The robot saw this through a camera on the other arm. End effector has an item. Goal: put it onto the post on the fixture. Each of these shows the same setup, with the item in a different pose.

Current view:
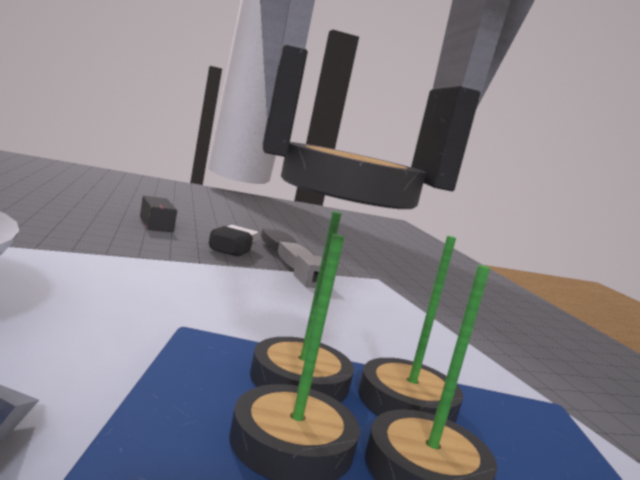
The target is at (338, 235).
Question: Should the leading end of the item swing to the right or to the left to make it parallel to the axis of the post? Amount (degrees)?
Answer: 0°
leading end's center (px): (348, 192)
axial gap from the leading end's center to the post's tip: 11.6 mm

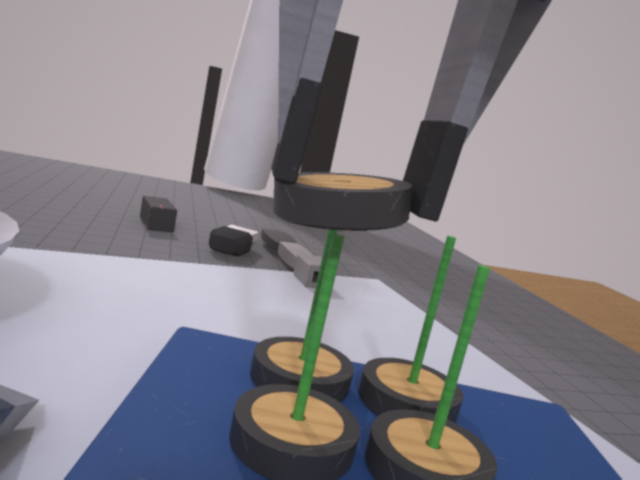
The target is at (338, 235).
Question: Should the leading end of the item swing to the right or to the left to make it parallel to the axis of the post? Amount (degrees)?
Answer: left, 9°
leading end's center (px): (340, 216)
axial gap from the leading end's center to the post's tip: 4.7 mm

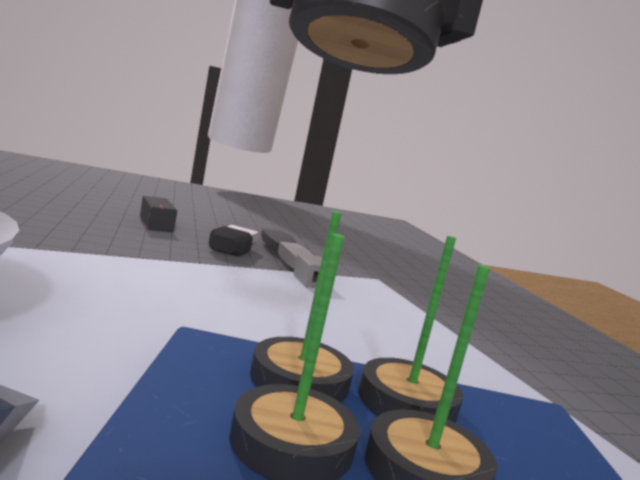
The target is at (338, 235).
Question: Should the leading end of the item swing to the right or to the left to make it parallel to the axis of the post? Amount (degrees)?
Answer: right, 1°
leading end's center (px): (360, 44)
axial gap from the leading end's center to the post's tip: 47.5 mm

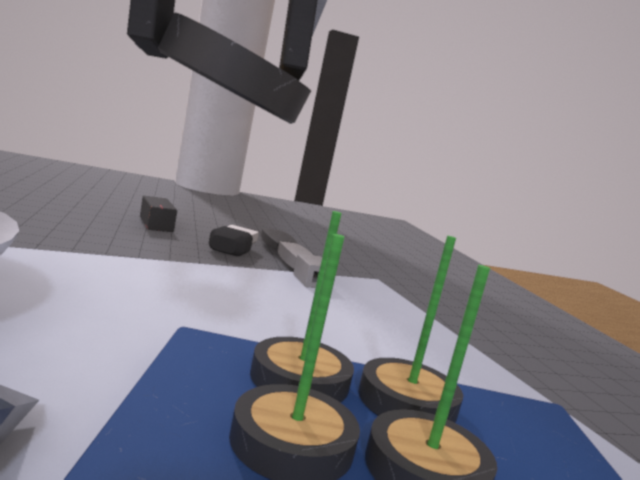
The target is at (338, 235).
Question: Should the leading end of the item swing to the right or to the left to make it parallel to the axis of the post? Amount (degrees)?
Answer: right, 17°
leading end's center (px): (227, 89)
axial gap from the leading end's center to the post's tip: 30.3 mm

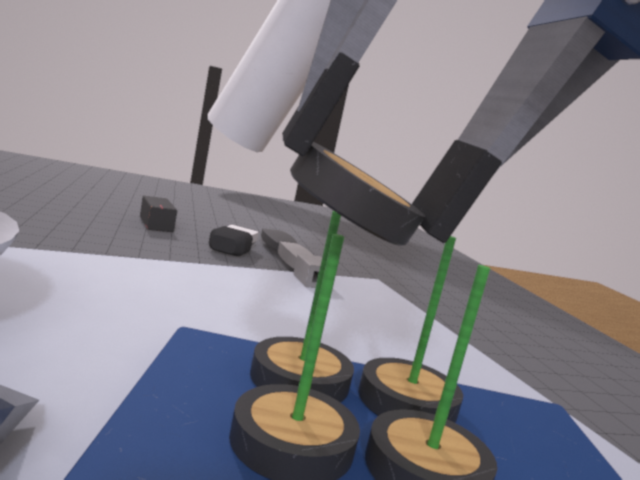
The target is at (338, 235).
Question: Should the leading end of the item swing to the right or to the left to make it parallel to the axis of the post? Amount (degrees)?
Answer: right, 20°
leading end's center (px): (347, 208)
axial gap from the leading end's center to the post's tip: 7.4 mm

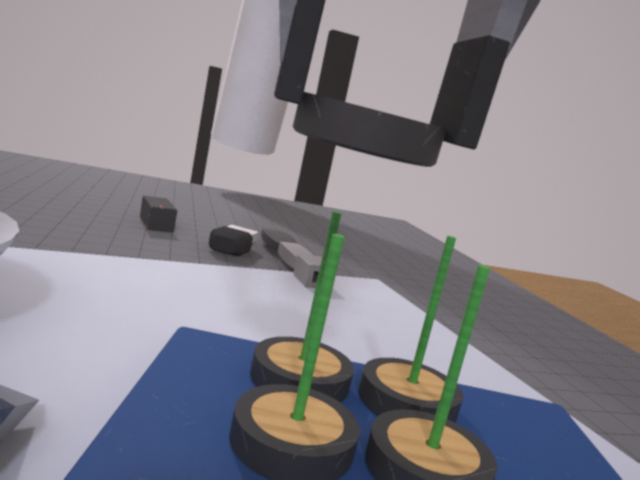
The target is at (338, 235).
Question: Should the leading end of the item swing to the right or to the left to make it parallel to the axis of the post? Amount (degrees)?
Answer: right, 2°
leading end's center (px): (363, 147)
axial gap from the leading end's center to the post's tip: 23.6 mm

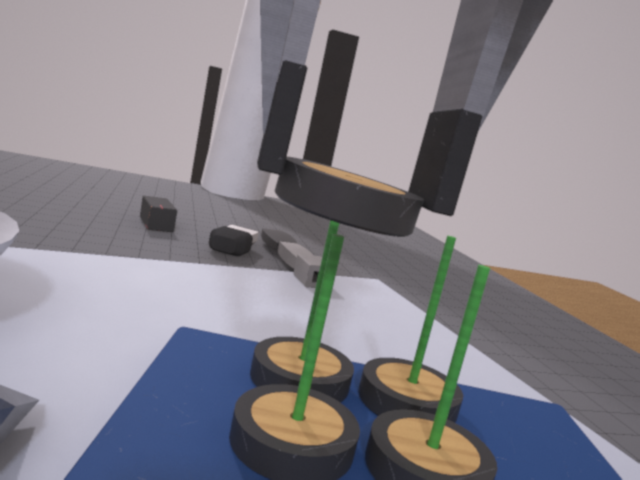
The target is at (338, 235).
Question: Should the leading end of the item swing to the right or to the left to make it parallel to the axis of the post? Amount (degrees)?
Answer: right, 5°
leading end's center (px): (342, 213)
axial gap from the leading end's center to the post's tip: 6.7 mm

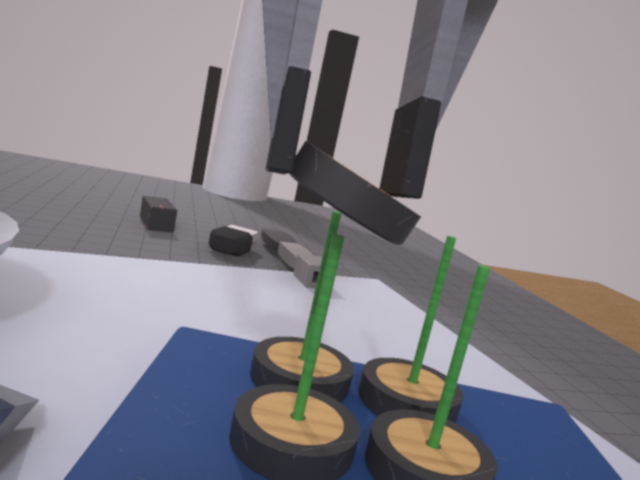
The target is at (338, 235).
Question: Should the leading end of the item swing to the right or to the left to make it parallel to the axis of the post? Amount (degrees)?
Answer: right, 21°
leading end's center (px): (343, 208)
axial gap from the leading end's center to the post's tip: 7.0 mm
